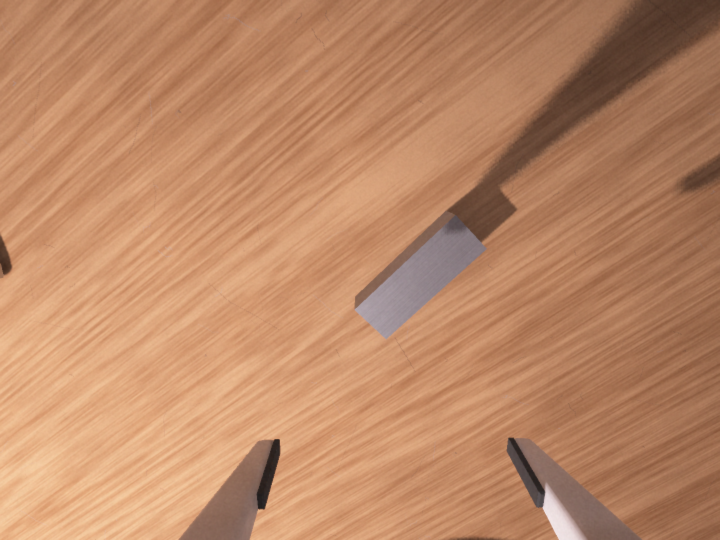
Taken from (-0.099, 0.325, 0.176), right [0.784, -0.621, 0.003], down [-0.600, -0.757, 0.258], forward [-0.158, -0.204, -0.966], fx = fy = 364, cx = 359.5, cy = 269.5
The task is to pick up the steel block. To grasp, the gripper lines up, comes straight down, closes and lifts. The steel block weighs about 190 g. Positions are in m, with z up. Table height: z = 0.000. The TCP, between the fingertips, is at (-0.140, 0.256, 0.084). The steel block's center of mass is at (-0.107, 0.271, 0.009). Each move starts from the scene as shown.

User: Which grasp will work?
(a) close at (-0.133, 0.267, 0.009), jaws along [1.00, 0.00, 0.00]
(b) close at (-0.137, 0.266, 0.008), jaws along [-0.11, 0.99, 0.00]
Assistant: (b)

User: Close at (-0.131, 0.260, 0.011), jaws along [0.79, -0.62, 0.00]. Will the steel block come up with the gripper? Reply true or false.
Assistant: false

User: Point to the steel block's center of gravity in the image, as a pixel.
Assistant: (416, 274)
